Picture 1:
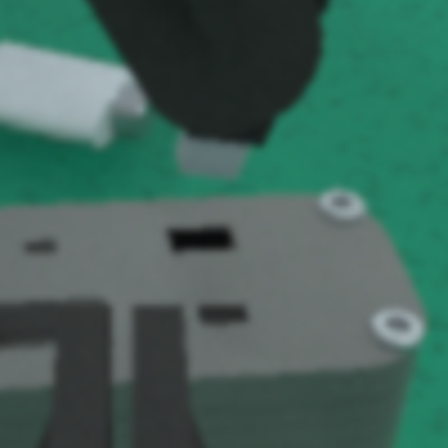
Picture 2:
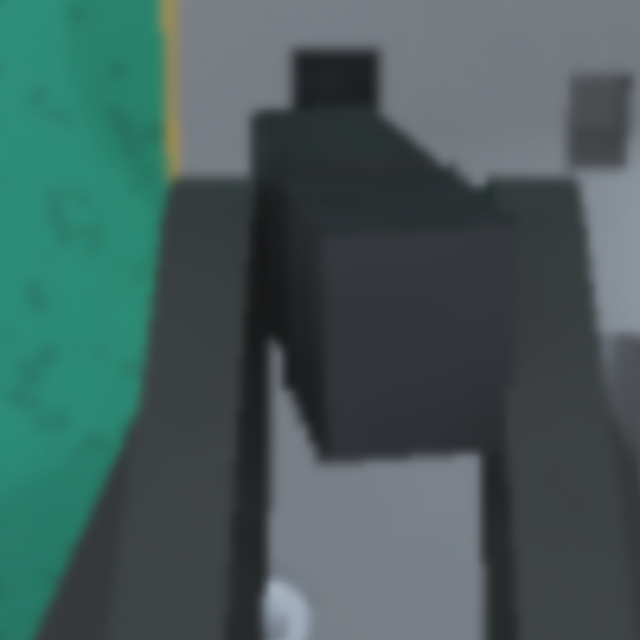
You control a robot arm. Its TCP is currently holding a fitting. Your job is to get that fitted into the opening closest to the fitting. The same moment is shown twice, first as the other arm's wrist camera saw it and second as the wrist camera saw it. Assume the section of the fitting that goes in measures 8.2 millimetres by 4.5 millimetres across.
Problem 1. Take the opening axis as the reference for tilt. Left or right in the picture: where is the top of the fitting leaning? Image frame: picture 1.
Right
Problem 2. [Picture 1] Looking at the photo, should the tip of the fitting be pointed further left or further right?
It should be pointed further right.
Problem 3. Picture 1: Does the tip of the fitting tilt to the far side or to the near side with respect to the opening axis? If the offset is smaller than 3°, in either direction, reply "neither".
Far side
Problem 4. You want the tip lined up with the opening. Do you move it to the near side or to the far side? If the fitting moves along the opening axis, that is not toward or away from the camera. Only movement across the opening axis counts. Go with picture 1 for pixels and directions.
Near side
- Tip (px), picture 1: [204, 165]
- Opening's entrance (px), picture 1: [201, 239]
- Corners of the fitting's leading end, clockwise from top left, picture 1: [175, 151], [228, 157], [233, 178], [180, 172]
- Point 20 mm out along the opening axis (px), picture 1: [212, 117]
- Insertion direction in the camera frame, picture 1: [-0.01, 0.77, 0.64]
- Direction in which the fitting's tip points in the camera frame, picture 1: [-0.23, 0.64, 0.73]
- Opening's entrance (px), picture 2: [335, 117]
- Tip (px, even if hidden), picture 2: [298, 183]
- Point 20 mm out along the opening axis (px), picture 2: [326, 244]
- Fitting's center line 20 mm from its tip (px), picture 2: [353, 256]
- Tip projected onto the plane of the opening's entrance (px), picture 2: [305, 116]
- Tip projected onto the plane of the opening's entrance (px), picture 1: [198, 231]
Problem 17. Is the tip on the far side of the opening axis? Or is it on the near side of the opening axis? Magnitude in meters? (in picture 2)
0.0002 m to the far side
